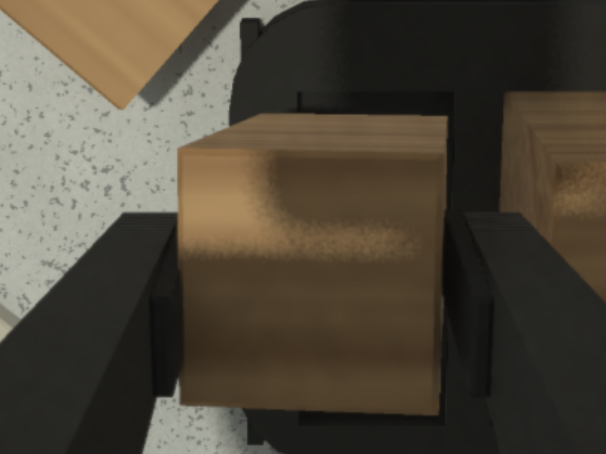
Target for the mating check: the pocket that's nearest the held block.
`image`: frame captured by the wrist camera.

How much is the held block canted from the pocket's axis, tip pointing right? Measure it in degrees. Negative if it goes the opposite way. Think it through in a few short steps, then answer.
Tip at (353, 206)
50 mm back along its center line: (314, 272)
If it were straight, that would be at (364, 341)
The difference has a component of 50.8 px left
At about 9.84 px/mm, that's 50.8 / 9.84 = 5.2 mm
Its rear end leans asin(5.2 / 50) = 6° that way, so its tip points right
So: +6

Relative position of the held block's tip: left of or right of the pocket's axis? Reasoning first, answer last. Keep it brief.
Tip at (353, 206), pocket at (375, 168)
Gap along the axis ≈ 39.7 mm
Pushed straight in, it lands at (347, 141)
Its miss has a component of 28.0 px left
Scale that way ≈ 5.88 px/mm
Offset = 28.0 / 5.88 = 4.8 mm
So: left

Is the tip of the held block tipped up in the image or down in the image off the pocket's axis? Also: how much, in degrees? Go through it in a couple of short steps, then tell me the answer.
Tip at (353, 206)
50 mm back along its center line: (314, 272)
If it were straight, that would be at (364, 341)
The difference has a component of 67.0 px up in the image
At about 9.24 px/mm, that's 67.0 / 9.24 = 7.3 mm
Its rear end leans asin(7.3 / 50) = 8° that way, so its tip points down in the image
So: down, 8 deg

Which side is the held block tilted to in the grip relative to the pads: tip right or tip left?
right

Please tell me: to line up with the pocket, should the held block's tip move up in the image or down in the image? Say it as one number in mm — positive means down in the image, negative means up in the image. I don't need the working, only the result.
+4.7
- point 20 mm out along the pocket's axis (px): (380, 200)
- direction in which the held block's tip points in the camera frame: [0.10, -0.13, 0.99]
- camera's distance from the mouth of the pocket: 21.8 cm
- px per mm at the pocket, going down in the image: 5.7
